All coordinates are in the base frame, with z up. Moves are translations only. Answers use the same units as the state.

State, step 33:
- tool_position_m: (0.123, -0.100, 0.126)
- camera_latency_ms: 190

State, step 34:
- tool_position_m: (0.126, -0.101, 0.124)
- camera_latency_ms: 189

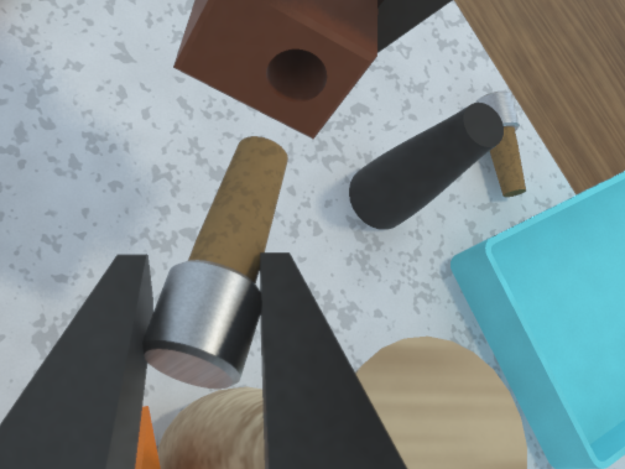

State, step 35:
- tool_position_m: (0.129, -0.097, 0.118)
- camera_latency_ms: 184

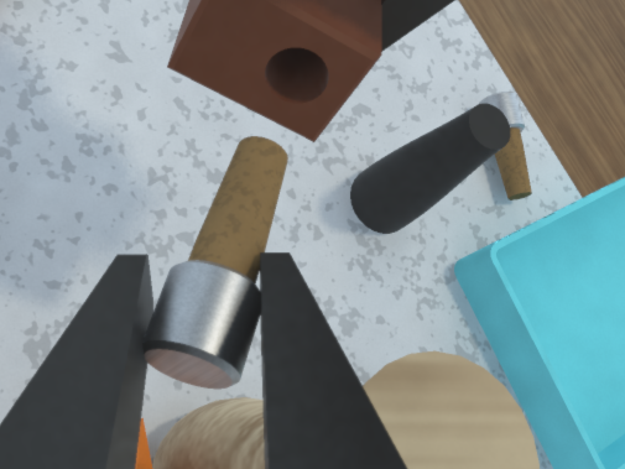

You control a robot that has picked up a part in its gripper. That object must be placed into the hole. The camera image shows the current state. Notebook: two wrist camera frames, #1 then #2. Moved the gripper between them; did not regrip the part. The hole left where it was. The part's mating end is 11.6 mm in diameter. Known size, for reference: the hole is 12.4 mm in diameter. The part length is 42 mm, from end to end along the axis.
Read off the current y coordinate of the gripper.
-0.097 m
